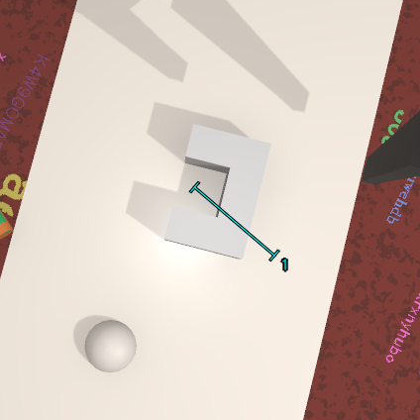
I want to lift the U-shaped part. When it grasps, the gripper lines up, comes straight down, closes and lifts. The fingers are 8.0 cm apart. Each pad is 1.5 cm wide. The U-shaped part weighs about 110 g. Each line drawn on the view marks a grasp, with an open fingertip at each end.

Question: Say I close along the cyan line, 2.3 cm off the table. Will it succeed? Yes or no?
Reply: Yes
